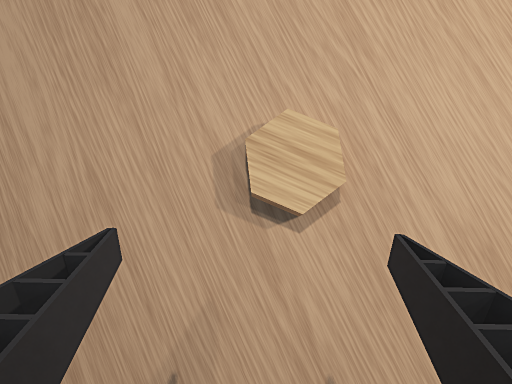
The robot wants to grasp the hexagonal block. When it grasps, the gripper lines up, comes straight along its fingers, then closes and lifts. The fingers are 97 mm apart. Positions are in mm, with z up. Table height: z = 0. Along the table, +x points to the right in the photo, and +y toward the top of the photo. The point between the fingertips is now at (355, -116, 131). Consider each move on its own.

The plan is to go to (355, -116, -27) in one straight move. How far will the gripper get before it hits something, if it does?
About 128 mm

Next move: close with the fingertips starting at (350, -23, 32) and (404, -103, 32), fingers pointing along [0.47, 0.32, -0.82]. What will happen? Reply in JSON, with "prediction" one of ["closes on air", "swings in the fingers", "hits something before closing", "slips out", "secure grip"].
{"prediction": "closes on air"}

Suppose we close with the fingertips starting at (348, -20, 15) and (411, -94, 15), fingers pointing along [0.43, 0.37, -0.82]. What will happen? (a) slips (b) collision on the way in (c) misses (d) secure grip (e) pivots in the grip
d

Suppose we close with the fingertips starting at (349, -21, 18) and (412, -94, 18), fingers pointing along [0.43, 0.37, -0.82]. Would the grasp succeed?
Yes

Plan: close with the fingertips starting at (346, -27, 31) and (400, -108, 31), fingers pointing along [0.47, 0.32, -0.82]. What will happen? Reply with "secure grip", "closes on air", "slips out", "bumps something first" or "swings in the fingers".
closes on air

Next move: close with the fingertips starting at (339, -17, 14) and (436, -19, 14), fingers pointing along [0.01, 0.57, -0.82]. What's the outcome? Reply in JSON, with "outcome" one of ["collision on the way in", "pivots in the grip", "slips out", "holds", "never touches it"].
{"outcome": "slips out"}

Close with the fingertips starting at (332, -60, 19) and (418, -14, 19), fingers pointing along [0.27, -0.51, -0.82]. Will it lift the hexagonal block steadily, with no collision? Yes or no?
No

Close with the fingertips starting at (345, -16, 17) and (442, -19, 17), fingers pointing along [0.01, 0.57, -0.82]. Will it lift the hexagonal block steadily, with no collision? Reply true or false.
false

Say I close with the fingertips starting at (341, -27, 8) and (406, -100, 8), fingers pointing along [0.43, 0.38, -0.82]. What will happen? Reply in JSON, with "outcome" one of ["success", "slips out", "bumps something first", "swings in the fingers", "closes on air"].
{"outcome": "success"}

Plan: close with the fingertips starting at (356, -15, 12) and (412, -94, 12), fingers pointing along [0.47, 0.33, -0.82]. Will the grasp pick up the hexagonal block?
Yes

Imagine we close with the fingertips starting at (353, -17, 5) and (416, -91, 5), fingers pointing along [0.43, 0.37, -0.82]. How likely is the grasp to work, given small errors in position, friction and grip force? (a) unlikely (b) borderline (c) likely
c

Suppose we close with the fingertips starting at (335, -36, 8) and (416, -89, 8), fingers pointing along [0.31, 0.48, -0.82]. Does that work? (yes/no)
yes
